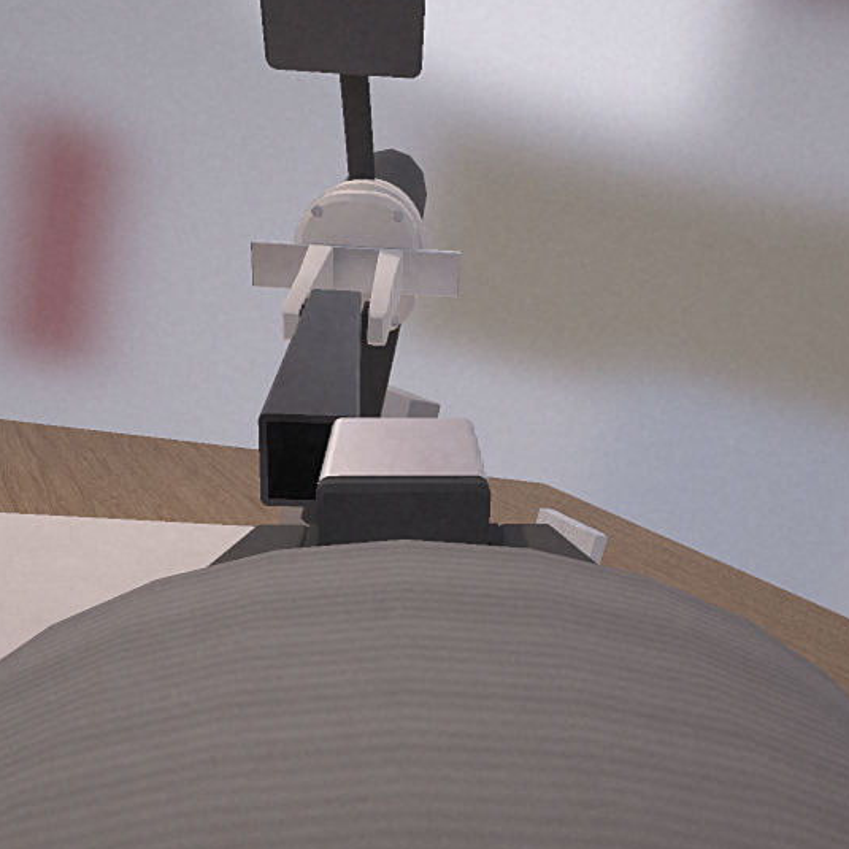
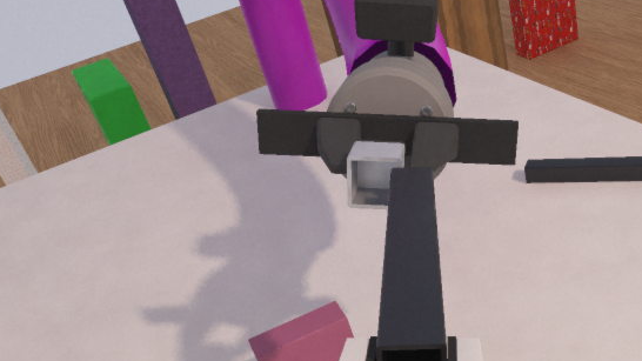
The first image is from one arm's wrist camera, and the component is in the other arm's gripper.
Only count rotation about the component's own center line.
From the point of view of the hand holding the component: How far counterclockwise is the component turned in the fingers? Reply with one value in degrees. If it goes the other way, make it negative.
0
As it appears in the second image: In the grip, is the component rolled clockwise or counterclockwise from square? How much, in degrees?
0°
